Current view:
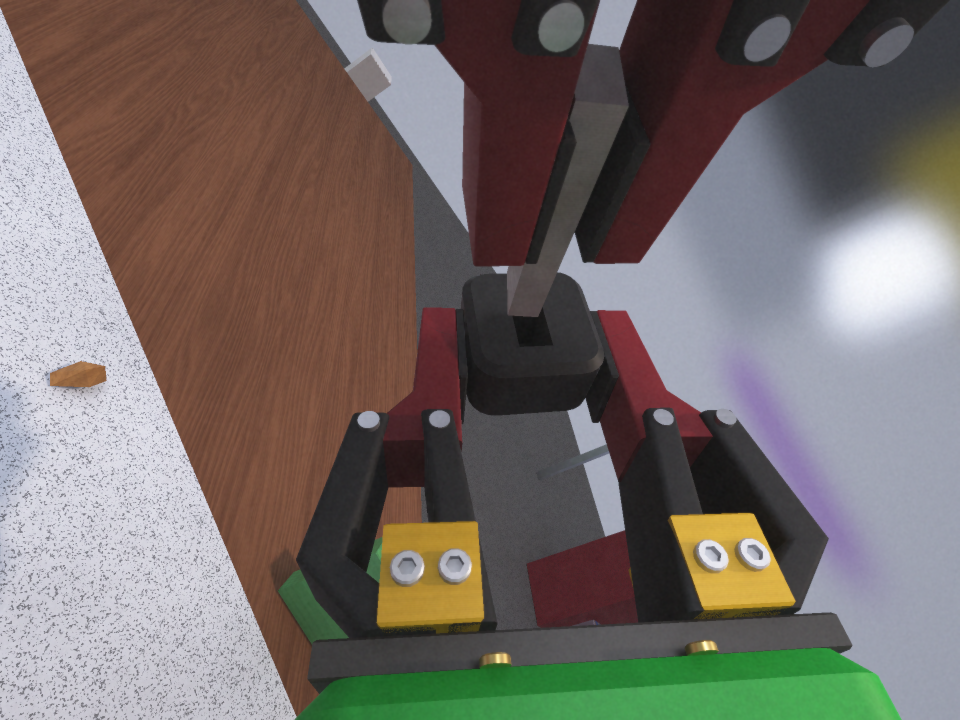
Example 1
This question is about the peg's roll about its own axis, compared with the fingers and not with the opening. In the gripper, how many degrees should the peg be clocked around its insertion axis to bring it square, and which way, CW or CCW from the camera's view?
7° CCW
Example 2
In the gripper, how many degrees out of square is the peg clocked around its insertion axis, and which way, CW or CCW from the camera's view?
7° CW
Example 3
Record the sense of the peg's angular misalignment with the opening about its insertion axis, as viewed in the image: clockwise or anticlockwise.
clockwise
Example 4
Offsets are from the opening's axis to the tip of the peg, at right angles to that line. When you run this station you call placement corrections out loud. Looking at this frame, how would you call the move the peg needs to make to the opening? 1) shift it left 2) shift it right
2
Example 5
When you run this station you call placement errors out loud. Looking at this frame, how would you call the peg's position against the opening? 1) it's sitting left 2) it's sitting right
1
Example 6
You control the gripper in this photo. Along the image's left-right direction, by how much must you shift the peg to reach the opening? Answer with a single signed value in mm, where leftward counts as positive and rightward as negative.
-4 mm
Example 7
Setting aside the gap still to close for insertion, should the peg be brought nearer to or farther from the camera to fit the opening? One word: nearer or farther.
farther
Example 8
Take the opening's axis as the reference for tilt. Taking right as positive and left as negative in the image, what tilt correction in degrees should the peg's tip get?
4°
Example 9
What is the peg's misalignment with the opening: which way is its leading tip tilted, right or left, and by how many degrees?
Left, 4 degrees
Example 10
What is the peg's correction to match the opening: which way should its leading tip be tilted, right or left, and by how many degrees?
Right, 4 degrees
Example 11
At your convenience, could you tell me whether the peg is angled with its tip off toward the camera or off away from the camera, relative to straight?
Away
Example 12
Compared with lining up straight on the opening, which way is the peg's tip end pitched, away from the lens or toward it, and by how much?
Away from the lens, 12°
